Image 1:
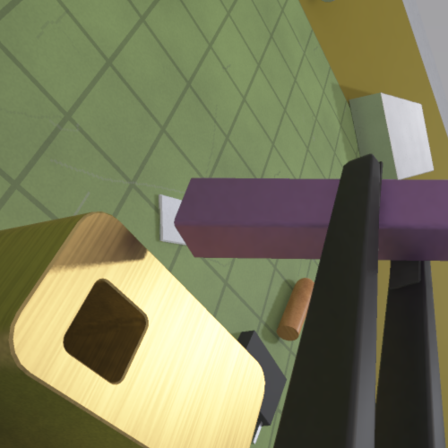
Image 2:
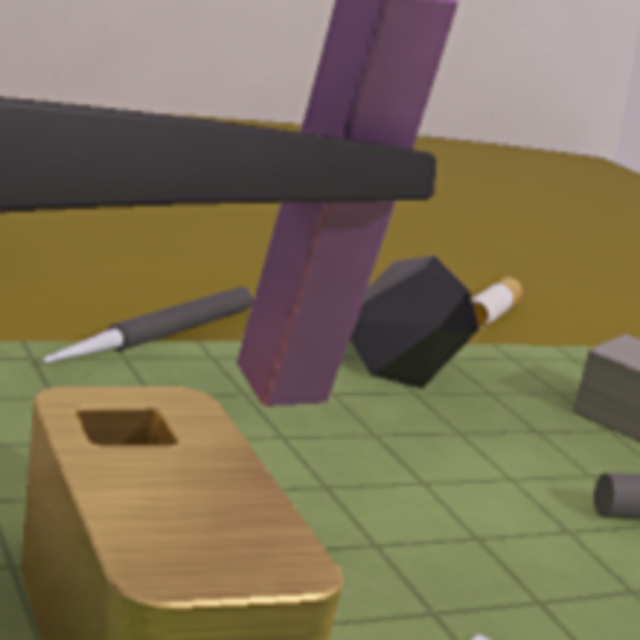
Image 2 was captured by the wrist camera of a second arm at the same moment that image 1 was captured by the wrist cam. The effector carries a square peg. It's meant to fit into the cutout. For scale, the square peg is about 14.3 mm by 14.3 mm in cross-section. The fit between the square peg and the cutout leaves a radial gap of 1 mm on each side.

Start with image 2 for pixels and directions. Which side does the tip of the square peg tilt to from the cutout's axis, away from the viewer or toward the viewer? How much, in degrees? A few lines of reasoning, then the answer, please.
If it were straight, the square peg would be seen about 69° from end-on
It's seen about 56° from end-on
Its rear end leans 69 - 56 = 13° toward the viewer, so its tip points away from the viewer
=> away, 13°
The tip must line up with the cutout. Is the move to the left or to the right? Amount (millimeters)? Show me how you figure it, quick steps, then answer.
Tip at [282, 380], cutout at [126, 425]
Gap along the axis ≈ 8.8 mm
Pushed straight in, it lands at [274, 423]
Its miss has a component of 146.7 px to the right
Scale that way ≈ 5.35 px/mm
Offset = 146.7 / 5.35 = 27.4 mm
=> left, 27.4 mm
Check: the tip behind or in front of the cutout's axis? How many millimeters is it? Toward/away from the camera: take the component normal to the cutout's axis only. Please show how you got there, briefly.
Image 2: tip at [282, 380], cutout at [126, 425]
Image 1: tip at [194, 217], cutout at [109, 331]
Let g be the gap along the axis, d the offset away from image 2's camera, and s the offset to the right in image 2
s ≈ 27.4 mm
In image 2 it looks 11.8 mm out along the axis: 0.91 g + 0.41 d - 0.03 s = 11.8
In image 1 it looks -23.7 mm across the axis (down is positive): -0.86 d - 0.51 s = -23.7
Solving: g = 8.8 mm, d = 11.3 mm
=> behind, 11.3 mm
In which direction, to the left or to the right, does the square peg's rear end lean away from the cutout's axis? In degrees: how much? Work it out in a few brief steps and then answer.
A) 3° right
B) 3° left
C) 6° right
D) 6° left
Tip at [282, 380]
50 mm back along its center line: [354, 144]
If it were straight, that would be at [323, 119]
The difference has a component of 28.9 px to the right
At about 5.85 px/mm, that's 28.9 / 5.85 = 4.9 mm
Its rear end leans asin(4.9 / 50) = 6° that way, so its tip points to the left
=> C
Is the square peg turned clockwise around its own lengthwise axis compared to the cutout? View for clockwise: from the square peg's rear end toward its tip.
no
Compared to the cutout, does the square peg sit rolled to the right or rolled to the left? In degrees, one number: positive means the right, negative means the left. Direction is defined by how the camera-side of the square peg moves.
6
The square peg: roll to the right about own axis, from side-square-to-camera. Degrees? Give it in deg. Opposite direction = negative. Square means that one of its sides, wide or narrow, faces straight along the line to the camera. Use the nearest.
34
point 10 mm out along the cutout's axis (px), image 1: [151, 325]
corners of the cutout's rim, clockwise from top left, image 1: [100, 275], [150, 319], [118, 387], [60, 345]
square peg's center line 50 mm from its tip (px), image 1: [404, 220]
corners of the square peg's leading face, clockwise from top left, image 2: [233, 359], [300, 356], [330, 402], [262, 407]
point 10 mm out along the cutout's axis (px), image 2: [132, 375]
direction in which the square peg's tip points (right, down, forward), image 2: [-0.15, 0.74, 0.66]
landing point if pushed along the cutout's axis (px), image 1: [162, 223]
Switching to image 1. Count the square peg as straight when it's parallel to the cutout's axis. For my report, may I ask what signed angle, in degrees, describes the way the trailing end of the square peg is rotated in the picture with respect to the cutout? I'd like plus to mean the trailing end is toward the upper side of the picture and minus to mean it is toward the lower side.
-10°
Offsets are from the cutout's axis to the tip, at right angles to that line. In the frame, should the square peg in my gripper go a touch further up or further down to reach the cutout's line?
down
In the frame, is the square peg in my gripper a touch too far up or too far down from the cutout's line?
up
